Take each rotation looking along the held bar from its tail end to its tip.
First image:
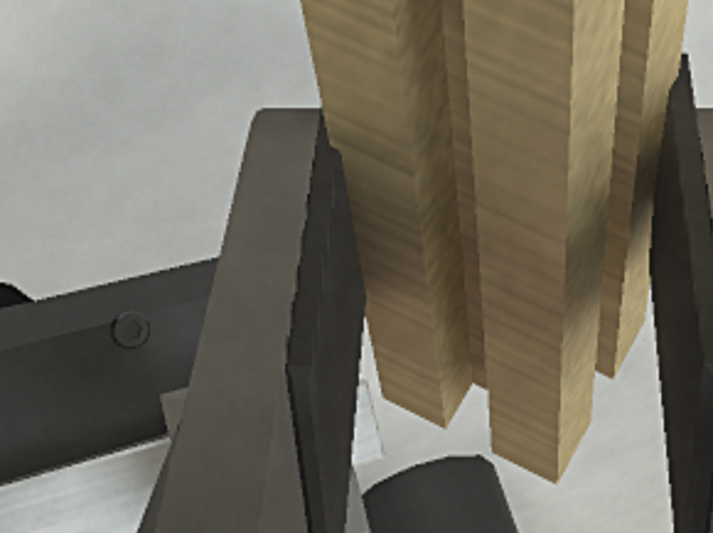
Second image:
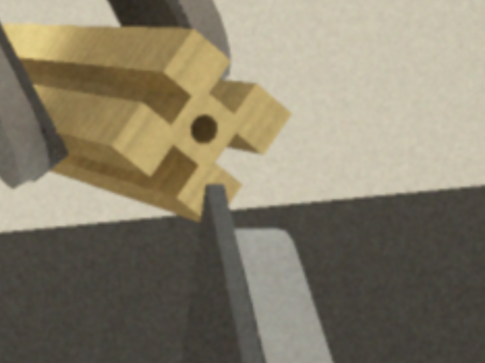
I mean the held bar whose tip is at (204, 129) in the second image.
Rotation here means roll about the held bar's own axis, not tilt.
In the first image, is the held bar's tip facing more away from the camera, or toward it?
away
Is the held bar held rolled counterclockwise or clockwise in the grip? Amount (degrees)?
clockwise, 28°
